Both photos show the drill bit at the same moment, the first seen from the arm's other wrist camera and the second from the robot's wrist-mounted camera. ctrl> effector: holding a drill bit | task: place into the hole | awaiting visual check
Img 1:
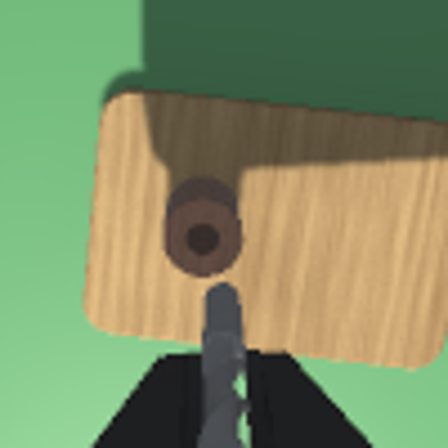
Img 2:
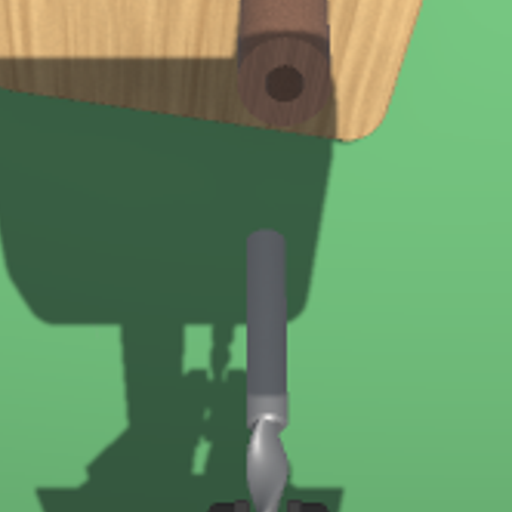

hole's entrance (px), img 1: [202, 239]
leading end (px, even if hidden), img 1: [222, 299]
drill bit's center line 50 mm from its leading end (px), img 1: [225, 403]
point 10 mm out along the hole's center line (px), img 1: [202, 255]
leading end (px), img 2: [265, 239]
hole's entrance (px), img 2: [284, 84]
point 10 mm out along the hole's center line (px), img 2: [285, 125]
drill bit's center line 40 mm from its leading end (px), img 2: [267, 490]
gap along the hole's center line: 34.4 mm
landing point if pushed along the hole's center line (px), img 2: [265, 86]
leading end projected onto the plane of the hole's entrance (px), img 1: [218, 236]
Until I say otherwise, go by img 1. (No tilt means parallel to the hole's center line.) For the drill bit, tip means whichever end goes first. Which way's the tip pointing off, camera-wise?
Away from the camera.
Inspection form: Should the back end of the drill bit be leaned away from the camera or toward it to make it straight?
The back end should be leaned 8° away from the camera.
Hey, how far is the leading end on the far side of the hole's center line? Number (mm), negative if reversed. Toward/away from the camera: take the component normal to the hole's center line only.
-0.5
